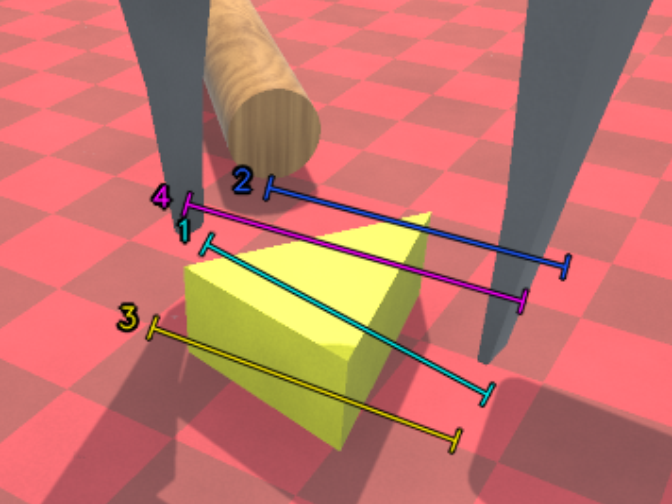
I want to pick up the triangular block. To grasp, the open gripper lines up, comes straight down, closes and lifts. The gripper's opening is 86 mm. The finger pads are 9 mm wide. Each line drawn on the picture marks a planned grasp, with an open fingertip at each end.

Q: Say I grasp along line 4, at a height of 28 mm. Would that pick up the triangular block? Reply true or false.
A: false
